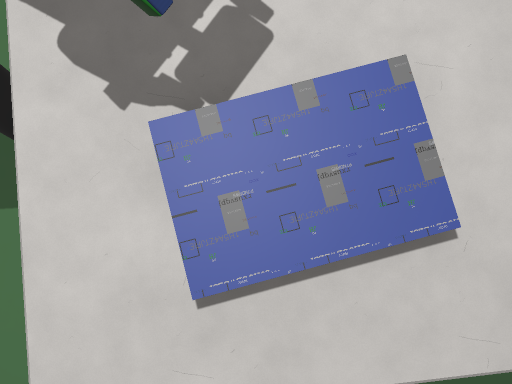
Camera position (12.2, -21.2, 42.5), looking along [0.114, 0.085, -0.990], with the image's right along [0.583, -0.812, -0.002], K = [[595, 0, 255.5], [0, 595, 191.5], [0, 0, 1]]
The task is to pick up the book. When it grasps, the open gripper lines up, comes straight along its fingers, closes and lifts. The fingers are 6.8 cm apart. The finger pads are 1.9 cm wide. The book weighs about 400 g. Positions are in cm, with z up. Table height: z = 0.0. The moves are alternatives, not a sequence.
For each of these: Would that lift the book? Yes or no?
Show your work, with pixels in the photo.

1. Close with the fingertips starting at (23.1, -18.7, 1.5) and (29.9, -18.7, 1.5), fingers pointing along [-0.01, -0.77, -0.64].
Open fingertips: (317, 129) and (372, 55)
Their height above the table: 1.5 cm
Way in: a finger hits the book at (290, 109).
Answer: No

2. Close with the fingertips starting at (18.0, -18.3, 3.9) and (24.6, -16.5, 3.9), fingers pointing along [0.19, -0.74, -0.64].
Open fingertips: (272, 177) and (308, 84)
Their height above the table: 3.9 cm
Way in: clear.
Between the pads: nothing. They close 1.4 cm to the side of it.
Answer: No
